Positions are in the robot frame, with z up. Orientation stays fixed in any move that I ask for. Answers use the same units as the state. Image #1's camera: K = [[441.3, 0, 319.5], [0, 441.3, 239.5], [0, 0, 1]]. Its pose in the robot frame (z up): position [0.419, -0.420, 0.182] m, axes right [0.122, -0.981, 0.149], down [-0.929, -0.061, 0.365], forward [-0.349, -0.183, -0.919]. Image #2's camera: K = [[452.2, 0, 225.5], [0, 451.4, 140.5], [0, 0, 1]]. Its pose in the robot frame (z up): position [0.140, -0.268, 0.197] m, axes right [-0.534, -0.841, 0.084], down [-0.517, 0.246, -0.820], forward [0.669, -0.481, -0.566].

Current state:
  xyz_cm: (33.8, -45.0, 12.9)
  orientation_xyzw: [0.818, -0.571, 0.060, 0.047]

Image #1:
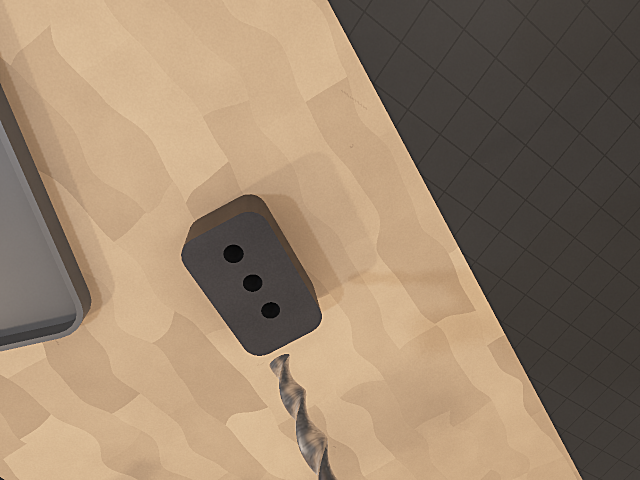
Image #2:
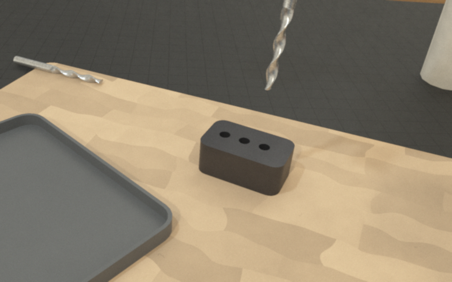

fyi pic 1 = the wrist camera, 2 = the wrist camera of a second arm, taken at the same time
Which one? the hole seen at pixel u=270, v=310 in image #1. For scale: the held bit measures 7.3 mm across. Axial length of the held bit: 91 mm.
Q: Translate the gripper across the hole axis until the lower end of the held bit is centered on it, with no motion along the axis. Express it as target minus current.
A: (-0.6, 0.0, 0.0)
